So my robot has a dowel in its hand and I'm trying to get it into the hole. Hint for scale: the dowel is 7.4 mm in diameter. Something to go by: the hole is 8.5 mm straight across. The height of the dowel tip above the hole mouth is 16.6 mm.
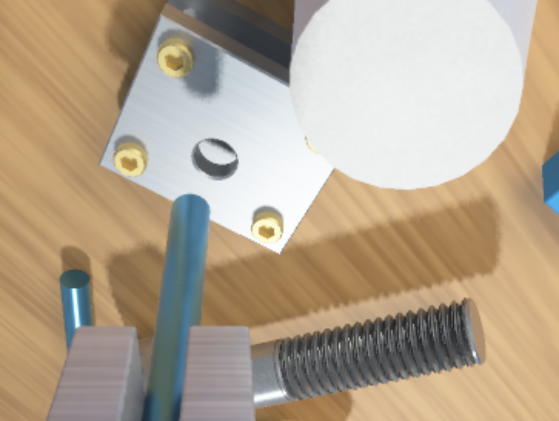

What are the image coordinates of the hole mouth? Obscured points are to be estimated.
(214, 159)
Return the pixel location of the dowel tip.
(190, 211)
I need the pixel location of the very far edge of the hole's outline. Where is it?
(208, 176)
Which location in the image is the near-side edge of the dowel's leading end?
(196, 194)
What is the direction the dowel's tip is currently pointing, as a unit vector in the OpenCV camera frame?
[0.00, -0.71, 0.71]
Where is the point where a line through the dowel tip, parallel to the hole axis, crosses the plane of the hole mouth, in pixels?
(207, 162)
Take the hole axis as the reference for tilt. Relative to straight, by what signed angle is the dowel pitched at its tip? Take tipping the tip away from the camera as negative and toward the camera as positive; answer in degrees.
-5°
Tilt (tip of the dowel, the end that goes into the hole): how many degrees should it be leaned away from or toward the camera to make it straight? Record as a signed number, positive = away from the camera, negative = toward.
-5°
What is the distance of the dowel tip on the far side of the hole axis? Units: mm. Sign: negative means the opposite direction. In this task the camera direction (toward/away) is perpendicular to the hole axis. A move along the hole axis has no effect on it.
1.2
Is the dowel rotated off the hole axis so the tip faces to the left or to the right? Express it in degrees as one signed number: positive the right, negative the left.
-7
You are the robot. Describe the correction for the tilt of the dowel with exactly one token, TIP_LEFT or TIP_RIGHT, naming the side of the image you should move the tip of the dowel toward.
TIP_RIGHT
